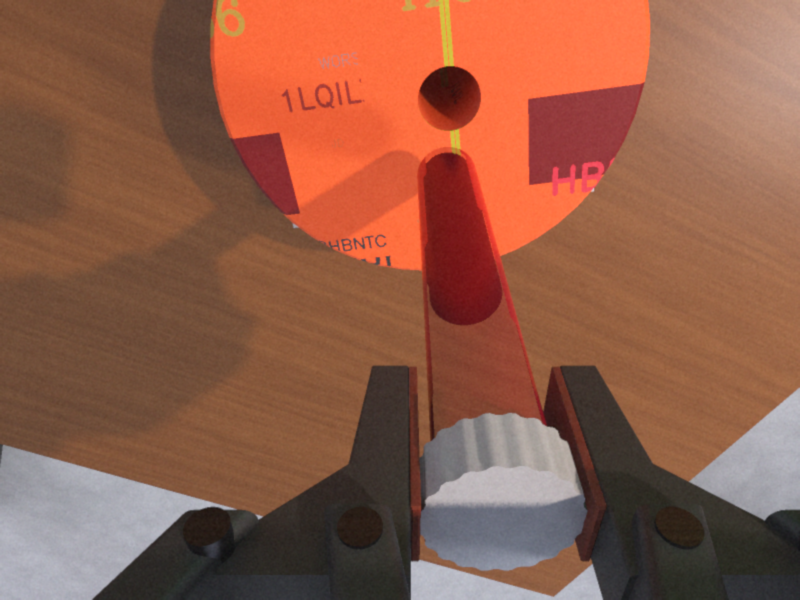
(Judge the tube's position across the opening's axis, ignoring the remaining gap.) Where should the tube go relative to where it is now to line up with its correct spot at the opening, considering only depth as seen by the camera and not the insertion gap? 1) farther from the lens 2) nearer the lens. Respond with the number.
2
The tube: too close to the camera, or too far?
Too far
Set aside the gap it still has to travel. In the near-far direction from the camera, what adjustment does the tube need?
Move it nearer the camera.
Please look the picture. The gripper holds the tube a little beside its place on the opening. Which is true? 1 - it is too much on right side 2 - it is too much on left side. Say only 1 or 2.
2
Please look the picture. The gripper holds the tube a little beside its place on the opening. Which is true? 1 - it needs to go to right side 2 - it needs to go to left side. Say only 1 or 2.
1
